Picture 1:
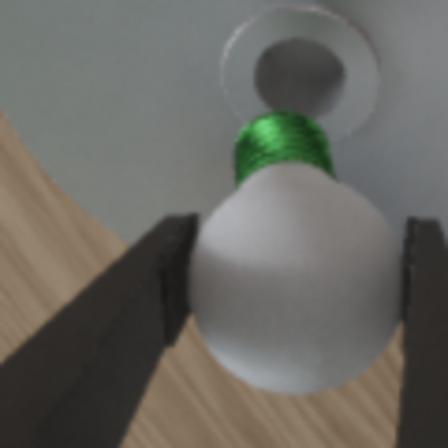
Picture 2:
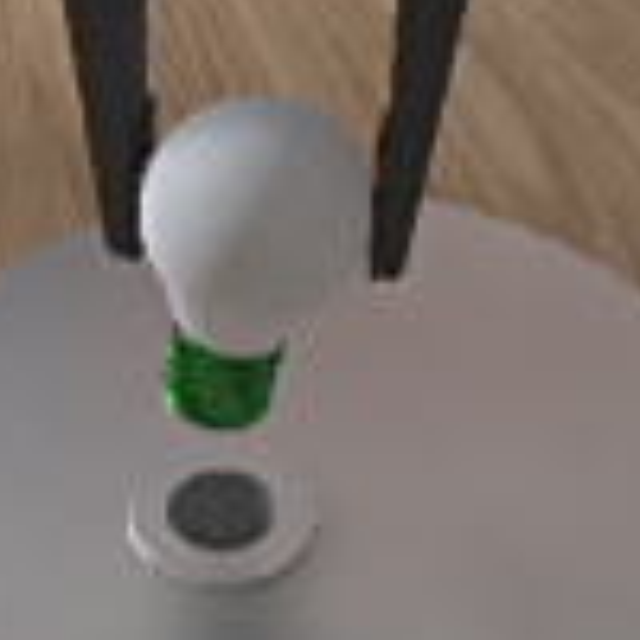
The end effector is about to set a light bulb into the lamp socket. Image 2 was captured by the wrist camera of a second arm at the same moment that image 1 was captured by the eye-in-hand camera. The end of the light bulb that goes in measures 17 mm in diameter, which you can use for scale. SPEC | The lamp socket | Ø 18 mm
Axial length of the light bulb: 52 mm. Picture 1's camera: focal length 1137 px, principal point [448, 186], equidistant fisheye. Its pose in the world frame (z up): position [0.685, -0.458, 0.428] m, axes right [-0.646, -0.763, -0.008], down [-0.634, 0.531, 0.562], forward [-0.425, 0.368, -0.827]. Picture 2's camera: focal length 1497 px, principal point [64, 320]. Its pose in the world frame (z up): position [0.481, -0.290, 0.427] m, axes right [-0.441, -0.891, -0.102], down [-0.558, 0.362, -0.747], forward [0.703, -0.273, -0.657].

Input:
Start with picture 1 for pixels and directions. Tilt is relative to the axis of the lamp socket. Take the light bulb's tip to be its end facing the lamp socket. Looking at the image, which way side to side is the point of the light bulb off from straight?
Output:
Left
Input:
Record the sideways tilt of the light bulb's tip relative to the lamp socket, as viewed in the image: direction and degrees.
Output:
Left, 10°
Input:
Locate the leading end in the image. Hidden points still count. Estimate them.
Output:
[281, 150]
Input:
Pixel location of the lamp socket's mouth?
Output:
[300, 80]
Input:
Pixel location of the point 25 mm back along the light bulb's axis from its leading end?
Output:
[291, 237]
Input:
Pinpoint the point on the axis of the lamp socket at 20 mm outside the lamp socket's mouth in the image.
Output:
[286, 135]
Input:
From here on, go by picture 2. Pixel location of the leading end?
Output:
[215, 395]
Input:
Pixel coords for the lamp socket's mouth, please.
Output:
[221, 509]
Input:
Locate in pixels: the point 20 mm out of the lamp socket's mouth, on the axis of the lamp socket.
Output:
[217, 423]
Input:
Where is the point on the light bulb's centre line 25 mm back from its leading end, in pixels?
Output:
[242, 274]
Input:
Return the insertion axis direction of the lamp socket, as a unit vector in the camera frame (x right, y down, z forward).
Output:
[0.10, 0.75, 0.66]
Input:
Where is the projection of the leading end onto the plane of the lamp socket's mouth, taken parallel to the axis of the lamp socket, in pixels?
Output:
[221, 507]
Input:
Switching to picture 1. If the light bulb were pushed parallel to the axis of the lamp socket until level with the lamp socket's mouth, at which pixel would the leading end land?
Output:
[299, 77]
